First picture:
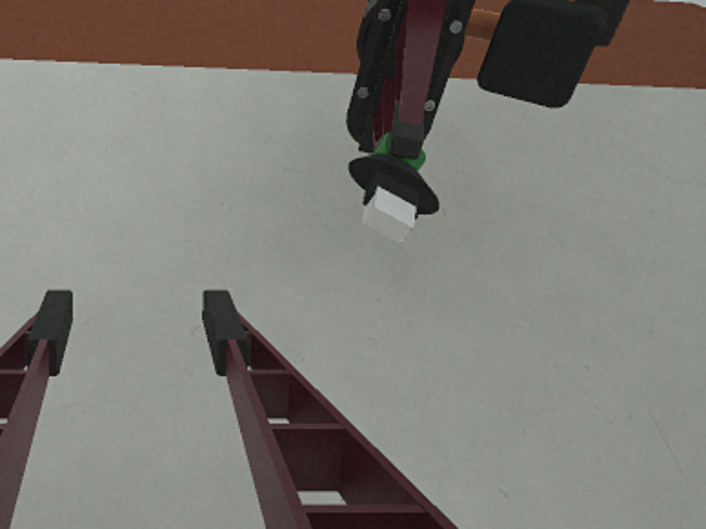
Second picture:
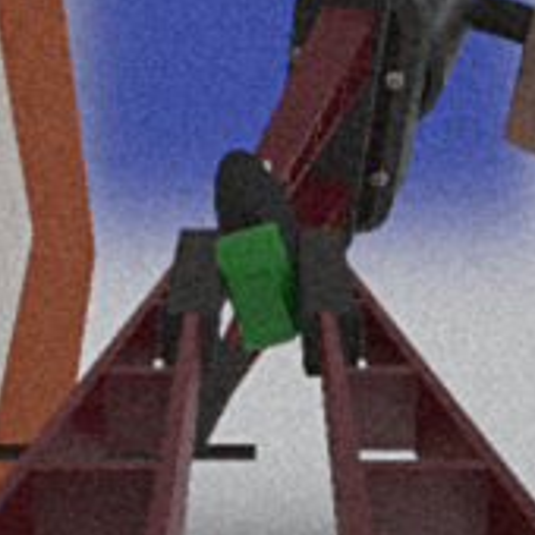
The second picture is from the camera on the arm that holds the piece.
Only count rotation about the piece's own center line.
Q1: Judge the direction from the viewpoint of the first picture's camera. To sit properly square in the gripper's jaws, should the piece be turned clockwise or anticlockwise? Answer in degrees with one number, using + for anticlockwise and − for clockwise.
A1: +17
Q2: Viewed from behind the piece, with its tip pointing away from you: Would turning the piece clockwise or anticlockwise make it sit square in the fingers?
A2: Clockwise
